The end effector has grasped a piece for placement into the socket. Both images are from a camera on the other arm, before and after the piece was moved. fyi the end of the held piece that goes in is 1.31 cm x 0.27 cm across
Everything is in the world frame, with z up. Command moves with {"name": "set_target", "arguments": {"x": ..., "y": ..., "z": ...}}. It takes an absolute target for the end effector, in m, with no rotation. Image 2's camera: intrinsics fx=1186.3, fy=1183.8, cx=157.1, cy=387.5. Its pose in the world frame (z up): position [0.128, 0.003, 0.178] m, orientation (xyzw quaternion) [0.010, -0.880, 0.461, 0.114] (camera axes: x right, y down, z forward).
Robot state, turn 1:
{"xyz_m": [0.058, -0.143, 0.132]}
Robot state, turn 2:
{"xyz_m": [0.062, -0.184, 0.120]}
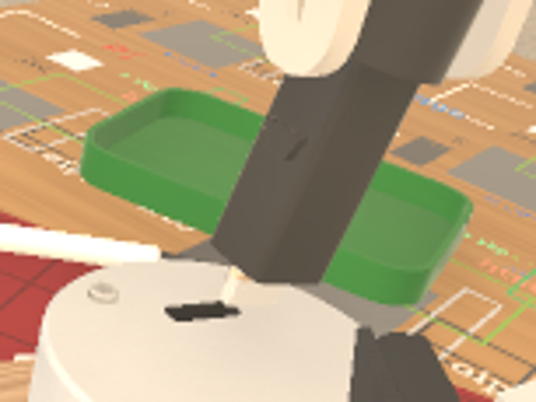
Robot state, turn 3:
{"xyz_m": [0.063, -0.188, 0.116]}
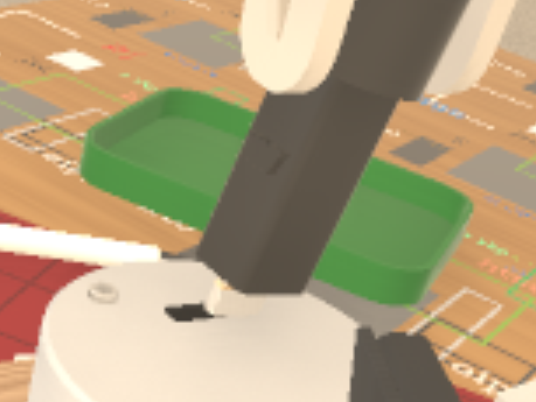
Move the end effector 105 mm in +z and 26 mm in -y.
{"name": "set_target", "arguments": {"x": 0.063, "y": -0.214, "z": 0.221}}
